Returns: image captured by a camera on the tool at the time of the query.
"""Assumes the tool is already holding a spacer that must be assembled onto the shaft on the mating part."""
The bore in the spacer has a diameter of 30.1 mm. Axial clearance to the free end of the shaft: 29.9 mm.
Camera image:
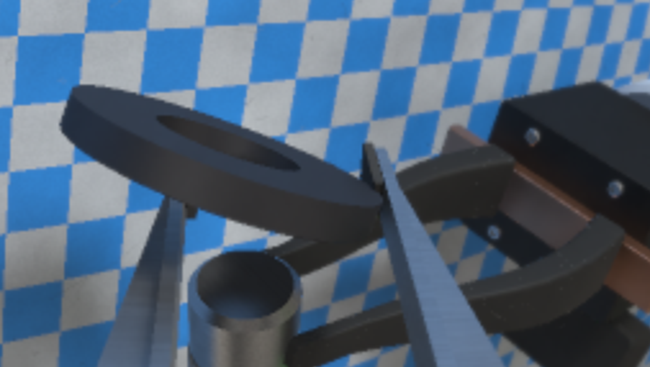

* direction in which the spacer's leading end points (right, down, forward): [-0.34, 0.94, 0.00]
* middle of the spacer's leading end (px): [215, 177]
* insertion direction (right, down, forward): [0.00, 0.88, 0.48]
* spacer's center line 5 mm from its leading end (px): [224, 153]
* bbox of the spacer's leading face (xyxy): [60, 118, 369, 244]
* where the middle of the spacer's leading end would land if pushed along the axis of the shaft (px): [216, 282]
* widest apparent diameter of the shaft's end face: 98 px
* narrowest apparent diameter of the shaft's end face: 69 px
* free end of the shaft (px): [245, 283]
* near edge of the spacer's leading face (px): [246, 225]
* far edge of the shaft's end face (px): [244, 249]
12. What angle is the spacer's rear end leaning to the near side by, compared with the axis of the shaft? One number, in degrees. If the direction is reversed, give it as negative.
-29
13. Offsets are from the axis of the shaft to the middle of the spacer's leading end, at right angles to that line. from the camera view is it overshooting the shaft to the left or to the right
to the left
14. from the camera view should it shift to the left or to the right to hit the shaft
to the right
